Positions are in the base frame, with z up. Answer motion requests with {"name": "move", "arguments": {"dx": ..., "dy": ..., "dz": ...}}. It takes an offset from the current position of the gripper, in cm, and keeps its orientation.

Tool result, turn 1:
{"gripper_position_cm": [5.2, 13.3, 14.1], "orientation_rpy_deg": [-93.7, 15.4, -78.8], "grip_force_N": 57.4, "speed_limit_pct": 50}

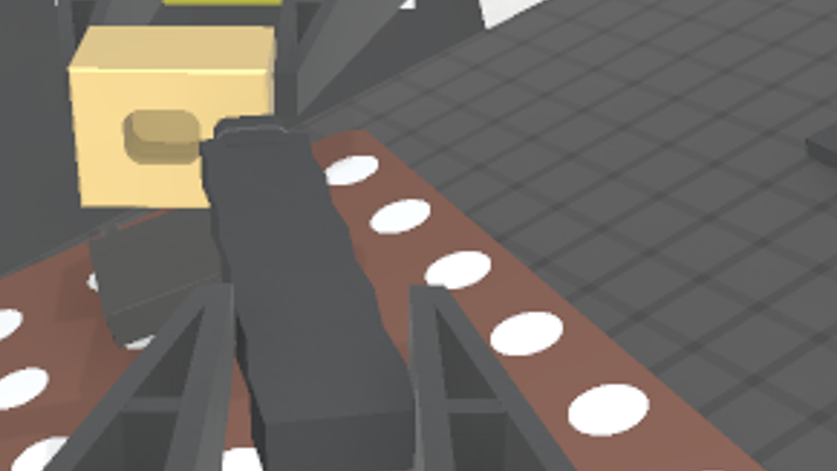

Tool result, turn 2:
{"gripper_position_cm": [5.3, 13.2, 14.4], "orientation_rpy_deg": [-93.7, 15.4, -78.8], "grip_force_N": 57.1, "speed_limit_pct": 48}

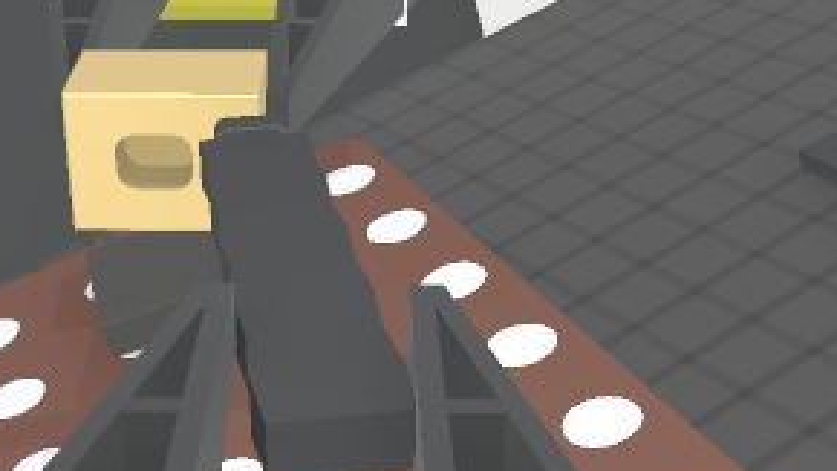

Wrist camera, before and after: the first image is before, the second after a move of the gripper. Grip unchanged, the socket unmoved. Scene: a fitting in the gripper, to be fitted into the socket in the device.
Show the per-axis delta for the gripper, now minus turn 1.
[0.1, -0.1, 0.3]
